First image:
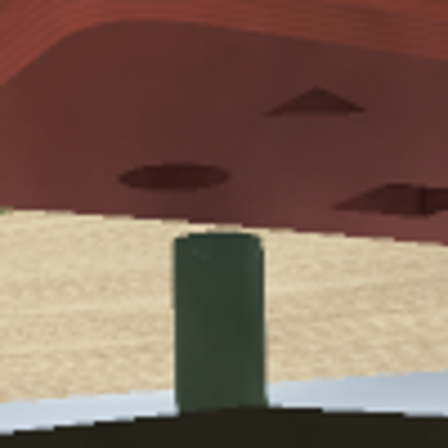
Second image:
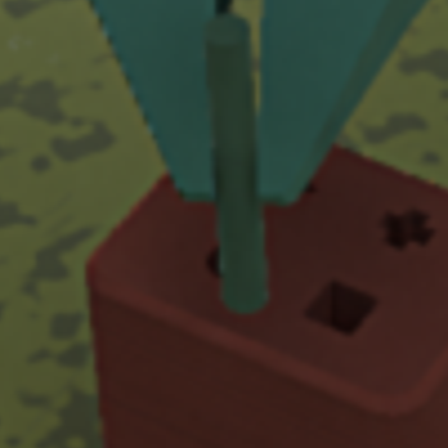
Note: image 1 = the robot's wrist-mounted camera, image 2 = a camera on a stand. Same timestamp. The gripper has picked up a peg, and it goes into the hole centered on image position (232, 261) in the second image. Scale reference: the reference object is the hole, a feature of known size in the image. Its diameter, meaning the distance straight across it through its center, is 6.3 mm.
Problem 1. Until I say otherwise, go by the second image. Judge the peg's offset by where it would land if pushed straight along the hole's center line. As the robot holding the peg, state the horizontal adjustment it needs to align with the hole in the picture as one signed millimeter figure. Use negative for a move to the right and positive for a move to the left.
+1.3 mm

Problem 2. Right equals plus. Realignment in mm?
-1.3 mm

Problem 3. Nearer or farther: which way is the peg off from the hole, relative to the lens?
Nearer
